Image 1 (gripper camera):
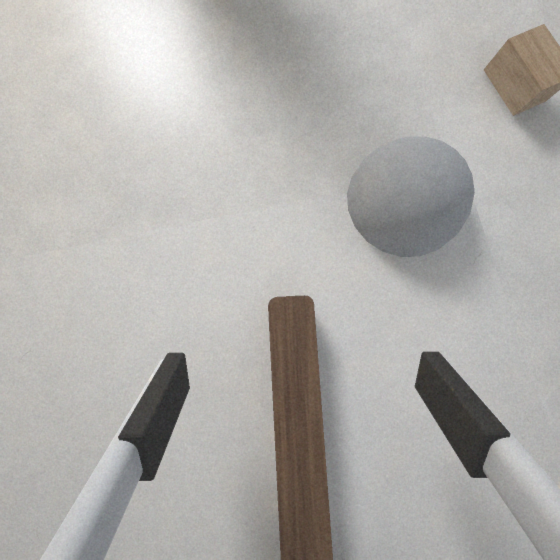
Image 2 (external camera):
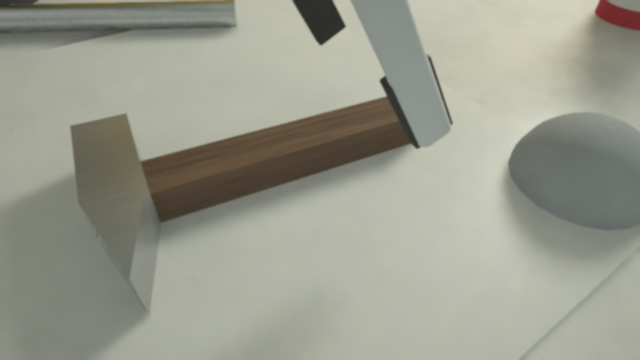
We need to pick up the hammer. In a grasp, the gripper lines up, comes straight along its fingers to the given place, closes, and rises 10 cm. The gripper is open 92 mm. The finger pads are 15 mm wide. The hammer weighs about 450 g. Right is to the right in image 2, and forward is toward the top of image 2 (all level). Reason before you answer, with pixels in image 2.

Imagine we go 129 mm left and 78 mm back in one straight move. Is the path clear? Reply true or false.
Path of the gripper's tip: (373, 75) to (27, 181)
Height above the table: 44 mm to 44 mm
Nothing is in the way.
Answer: true
